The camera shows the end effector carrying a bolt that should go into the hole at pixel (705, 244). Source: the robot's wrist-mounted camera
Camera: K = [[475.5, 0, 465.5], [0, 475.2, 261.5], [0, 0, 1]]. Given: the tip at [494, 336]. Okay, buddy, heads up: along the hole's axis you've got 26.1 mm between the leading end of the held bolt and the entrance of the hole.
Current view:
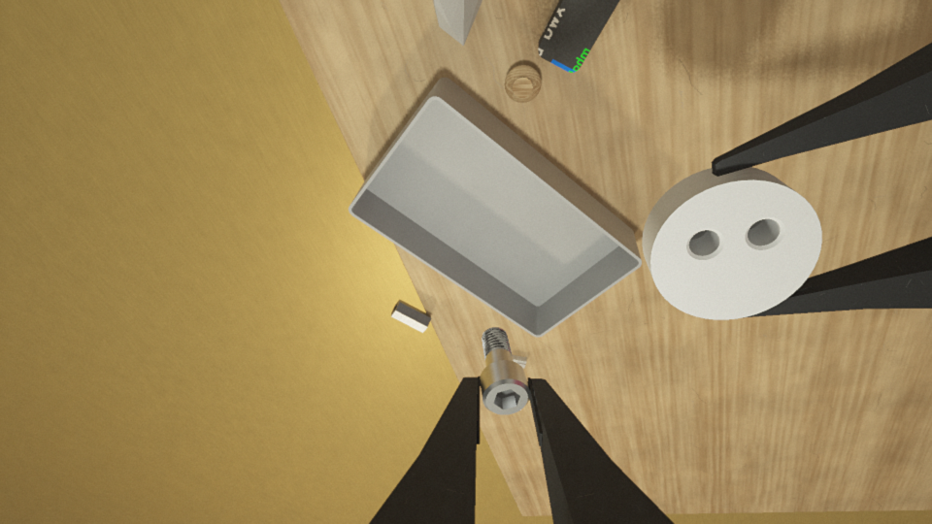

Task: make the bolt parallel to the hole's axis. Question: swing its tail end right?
No
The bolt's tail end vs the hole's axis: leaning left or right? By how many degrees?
Right, 11°
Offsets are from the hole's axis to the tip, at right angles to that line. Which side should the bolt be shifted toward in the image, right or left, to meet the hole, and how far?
Right, 82.2 mm
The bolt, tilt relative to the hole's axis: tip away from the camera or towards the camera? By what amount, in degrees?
Towards, 4°
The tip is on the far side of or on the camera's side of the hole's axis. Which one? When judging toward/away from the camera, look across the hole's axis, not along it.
Far side
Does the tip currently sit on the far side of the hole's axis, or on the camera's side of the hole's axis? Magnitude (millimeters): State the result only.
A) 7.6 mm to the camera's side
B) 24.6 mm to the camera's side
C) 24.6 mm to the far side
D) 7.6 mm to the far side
D
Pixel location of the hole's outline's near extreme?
[704, 231]
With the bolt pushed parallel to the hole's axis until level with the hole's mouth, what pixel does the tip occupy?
[499, 299]
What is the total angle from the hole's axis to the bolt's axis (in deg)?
12°
